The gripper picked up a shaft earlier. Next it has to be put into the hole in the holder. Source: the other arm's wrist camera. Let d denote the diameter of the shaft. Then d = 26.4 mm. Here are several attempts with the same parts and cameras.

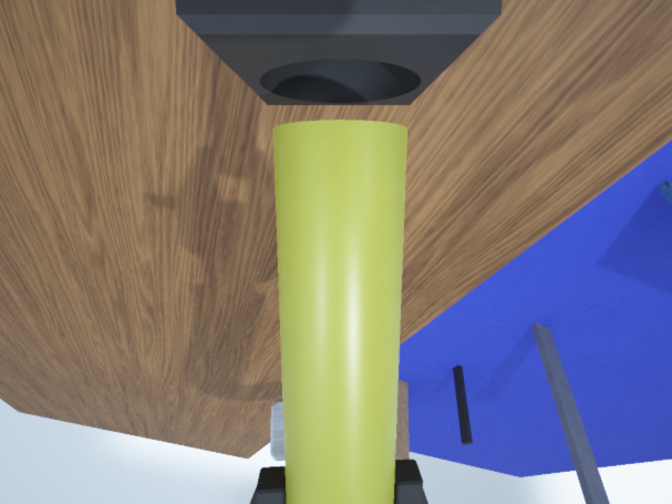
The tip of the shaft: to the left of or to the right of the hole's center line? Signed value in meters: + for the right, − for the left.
0.0000

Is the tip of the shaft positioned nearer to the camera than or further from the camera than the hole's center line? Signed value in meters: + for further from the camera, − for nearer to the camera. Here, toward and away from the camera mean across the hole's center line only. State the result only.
0.0000

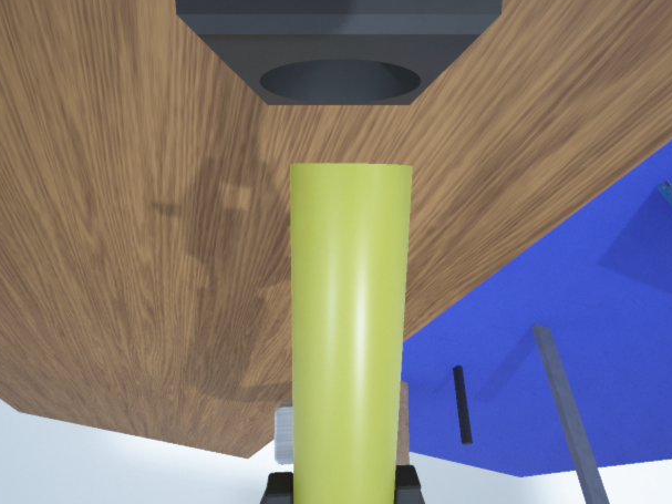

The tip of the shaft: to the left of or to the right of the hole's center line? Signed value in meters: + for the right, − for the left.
0.0023

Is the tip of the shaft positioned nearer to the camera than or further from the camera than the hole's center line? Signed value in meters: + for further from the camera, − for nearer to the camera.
0.0052

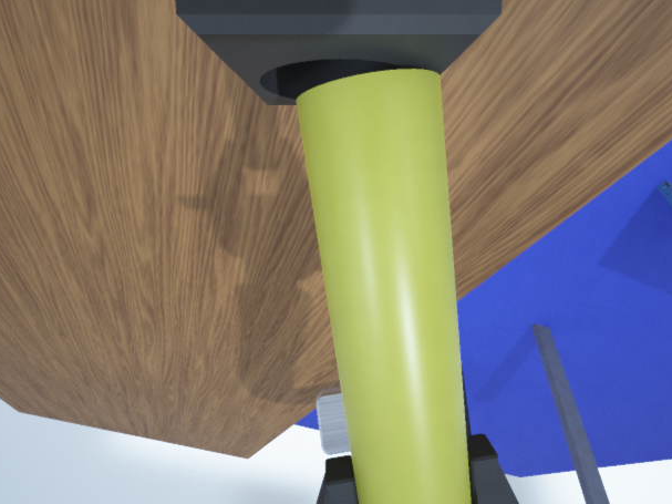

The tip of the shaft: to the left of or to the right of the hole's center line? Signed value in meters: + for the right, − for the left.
0.0050

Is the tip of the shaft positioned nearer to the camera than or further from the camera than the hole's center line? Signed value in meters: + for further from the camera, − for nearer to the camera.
-0.0032

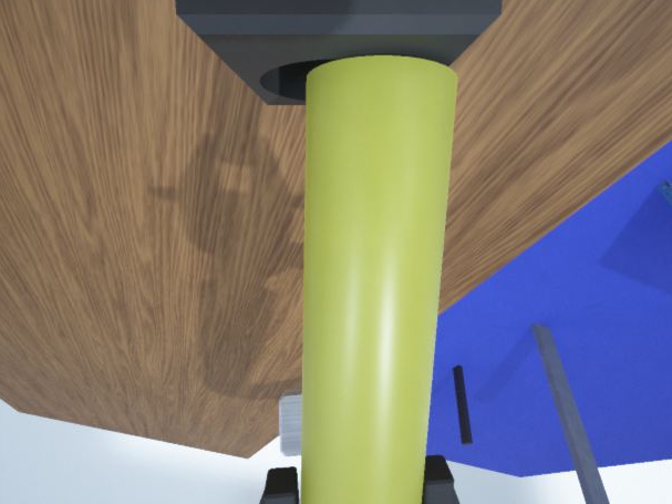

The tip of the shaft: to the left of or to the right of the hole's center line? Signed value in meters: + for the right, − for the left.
0.0074

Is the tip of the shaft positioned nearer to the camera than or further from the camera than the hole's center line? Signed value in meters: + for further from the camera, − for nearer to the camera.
-0.0051

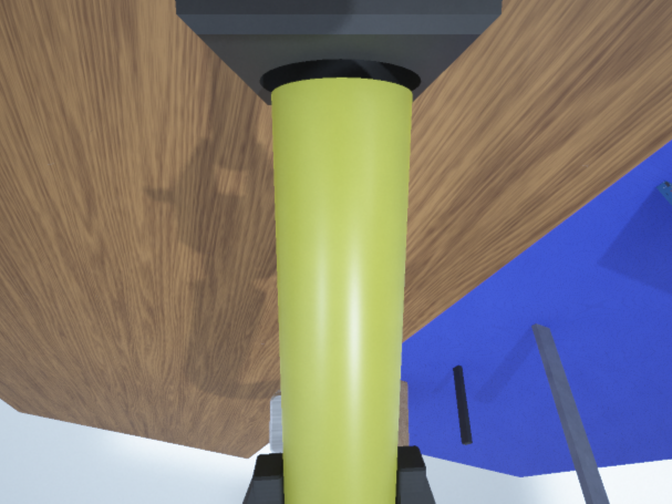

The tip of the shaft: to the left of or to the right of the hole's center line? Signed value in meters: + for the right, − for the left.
0.0003

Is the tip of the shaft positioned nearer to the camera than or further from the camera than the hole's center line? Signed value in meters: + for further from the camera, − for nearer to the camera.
-0.0020

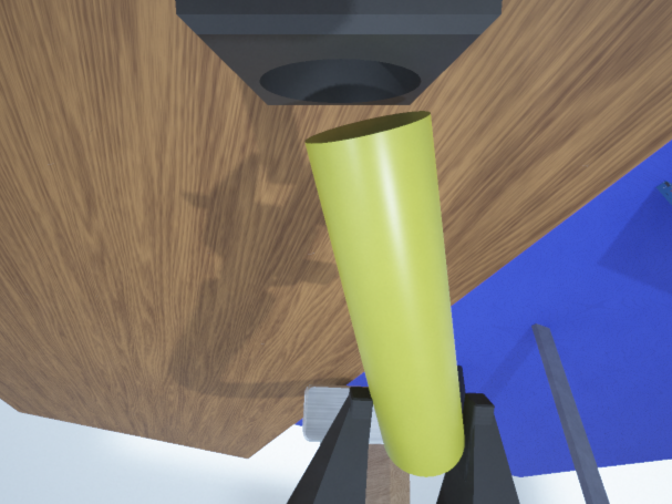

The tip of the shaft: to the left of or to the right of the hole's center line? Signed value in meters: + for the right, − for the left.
0.0052

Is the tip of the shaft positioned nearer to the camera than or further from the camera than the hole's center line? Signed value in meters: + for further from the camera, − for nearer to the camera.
0.0035

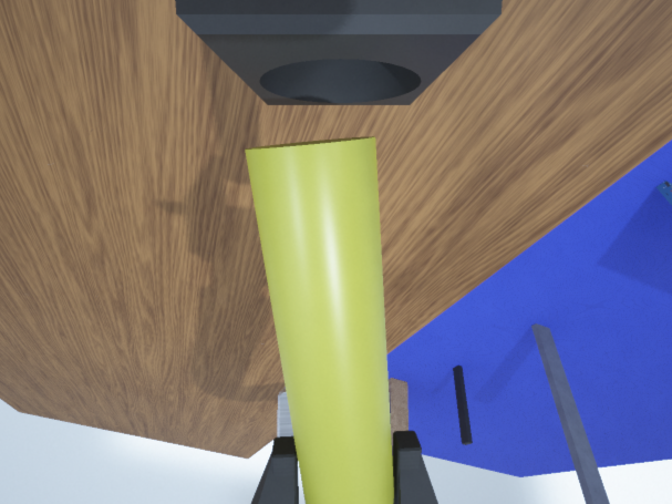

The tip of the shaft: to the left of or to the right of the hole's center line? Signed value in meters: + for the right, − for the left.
-0.0060

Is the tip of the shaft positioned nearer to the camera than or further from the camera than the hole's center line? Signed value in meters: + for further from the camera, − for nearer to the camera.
0.0013

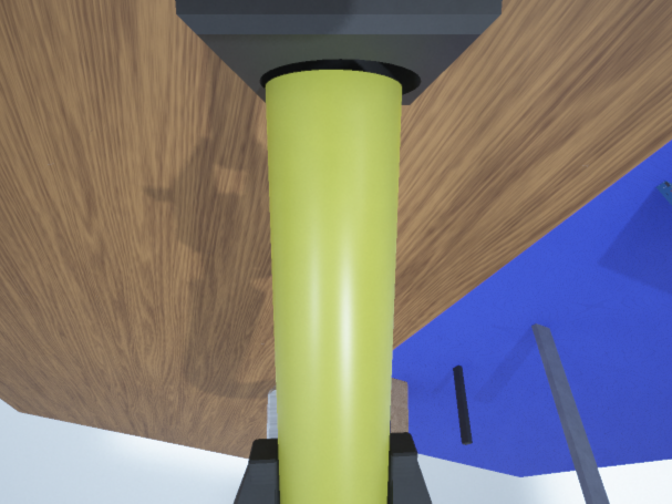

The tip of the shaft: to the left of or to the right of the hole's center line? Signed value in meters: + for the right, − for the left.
-0.0013

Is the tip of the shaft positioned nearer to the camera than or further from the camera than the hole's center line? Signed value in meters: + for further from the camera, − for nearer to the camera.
0.0004
